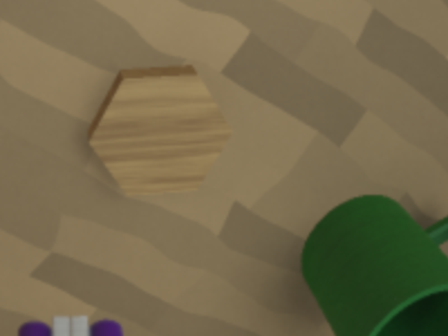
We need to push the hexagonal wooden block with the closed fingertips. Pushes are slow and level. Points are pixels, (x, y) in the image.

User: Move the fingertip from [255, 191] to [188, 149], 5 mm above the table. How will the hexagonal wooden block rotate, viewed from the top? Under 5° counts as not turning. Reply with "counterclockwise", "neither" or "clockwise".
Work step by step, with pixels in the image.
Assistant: In the image, it goes mostly left.
The center of mass is at [159, 131].
The push's line passes through the center of mass.
Pushing left, through the center of mass, slides it with almost no turn.
Answer: neither
